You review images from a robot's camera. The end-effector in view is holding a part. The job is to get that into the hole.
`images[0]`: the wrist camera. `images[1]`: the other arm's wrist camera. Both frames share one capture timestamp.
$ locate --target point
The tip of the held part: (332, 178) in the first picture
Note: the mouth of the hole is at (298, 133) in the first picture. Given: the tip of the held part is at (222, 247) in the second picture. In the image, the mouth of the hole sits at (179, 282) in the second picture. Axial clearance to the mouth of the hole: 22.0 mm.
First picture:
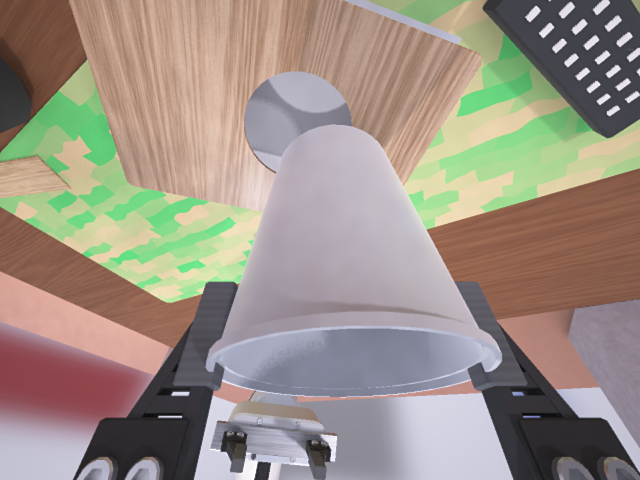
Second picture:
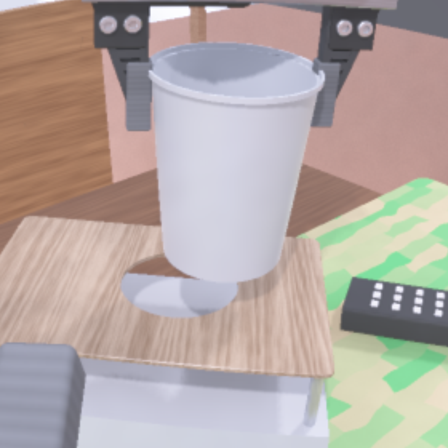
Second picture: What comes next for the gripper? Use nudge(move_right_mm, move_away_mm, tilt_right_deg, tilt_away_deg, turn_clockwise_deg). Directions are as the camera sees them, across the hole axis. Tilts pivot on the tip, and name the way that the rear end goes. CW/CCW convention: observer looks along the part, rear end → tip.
nudge(-16.9, 6.5, 0, 3, 0)
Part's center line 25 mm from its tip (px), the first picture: (335, 219)
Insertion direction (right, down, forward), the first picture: [0.00, -0.72, 0.70]
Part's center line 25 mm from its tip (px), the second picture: (226, 192)
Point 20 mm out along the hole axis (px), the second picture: (180, 242)
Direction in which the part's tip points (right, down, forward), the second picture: [-0.07, 0.86, 0.51]
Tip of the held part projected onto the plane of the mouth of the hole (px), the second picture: (219, 293)
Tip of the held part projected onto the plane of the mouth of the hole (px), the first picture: (330, 153)
